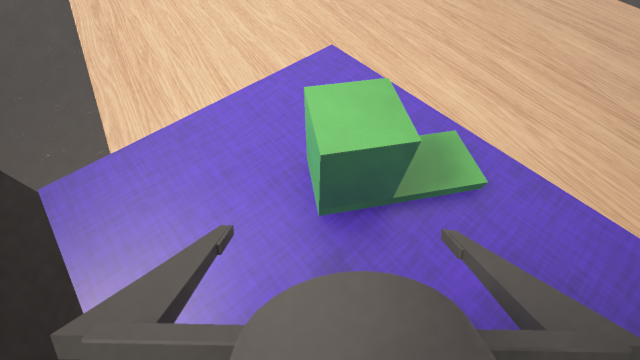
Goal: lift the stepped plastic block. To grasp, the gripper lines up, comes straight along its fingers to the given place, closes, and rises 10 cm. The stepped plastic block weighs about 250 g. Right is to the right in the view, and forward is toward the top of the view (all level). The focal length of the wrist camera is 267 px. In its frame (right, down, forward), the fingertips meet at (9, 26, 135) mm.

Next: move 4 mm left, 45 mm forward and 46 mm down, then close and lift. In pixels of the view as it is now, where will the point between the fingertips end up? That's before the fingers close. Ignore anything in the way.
(325, 198)

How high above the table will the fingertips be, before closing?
10 mm

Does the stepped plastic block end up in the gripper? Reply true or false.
false
